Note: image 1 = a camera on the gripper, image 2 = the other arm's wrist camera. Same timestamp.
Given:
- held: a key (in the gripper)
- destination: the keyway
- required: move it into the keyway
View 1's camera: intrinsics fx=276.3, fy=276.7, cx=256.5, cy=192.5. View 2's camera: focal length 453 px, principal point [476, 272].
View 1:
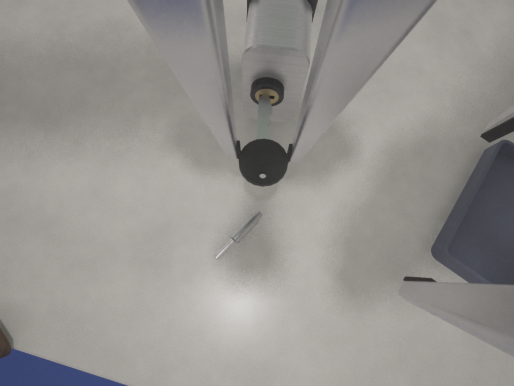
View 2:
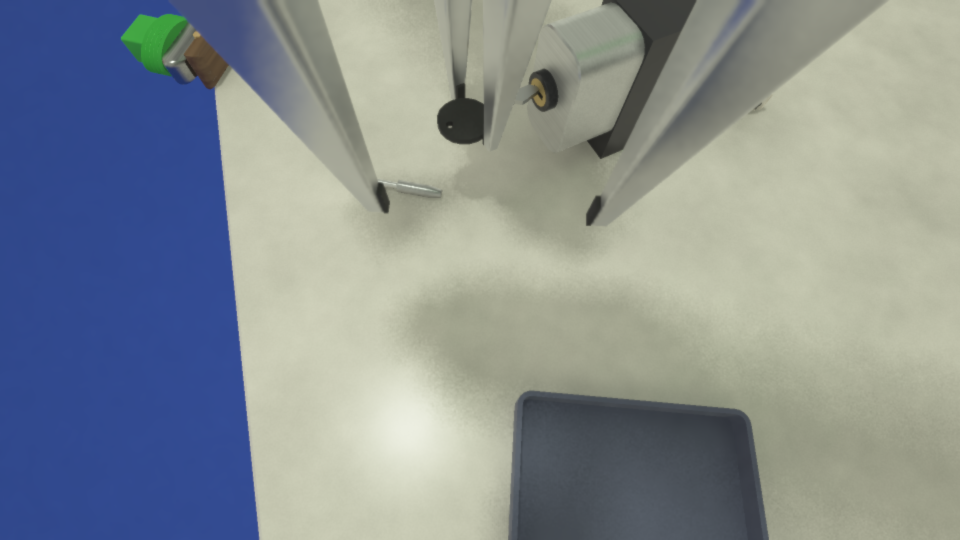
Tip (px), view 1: [266, 95]
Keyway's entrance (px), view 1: [266, 96]
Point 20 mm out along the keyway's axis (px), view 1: [264, 125]
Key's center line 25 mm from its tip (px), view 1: [264, 131]
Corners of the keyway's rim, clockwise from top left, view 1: [259, 94], [274, 95], [274, 99], [259, 97]
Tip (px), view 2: [537, 89]
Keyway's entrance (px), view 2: [538, 92]
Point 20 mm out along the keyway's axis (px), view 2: [505, 105]
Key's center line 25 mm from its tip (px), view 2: [497, 106]
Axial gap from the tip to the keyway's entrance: 0 mm
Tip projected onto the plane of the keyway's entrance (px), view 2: [538, 89]
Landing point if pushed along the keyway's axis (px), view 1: [266, 94]
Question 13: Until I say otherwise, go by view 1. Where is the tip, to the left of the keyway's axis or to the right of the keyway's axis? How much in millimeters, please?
1 mm left
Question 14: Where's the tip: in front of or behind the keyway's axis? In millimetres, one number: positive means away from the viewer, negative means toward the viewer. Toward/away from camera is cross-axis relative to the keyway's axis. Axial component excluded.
-2
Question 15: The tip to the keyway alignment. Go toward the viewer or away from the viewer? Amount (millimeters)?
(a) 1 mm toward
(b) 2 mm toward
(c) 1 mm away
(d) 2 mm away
d
